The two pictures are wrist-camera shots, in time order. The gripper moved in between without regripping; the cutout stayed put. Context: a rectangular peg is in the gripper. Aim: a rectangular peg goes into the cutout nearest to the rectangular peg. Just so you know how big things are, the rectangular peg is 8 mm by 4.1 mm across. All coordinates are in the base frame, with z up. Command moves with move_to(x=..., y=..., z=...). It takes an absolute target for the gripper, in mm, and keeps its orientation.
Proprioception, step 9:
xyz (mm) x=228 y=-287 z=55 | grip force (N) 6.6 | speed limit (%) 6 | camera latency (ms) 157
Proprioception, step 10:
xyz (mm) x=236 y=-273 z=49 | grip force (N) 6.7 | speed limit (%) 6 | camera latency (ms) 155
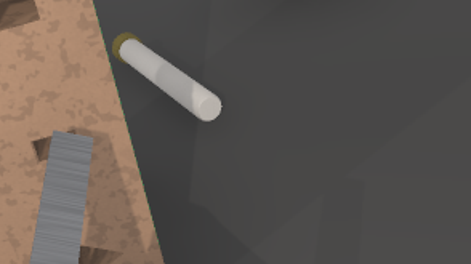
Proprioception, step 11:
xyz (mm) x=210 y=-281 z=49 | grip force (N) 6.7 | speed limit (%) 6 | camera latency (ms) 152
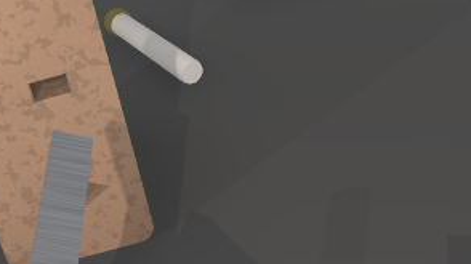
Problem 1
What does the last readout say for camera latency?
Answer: 152 ms

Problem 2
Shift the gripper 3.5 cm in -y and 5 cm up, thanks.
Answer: move_to(x=210, y=-316, z=99)

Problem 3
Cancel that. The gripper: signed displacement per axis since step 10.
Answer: x=-26 y=-8 z=0
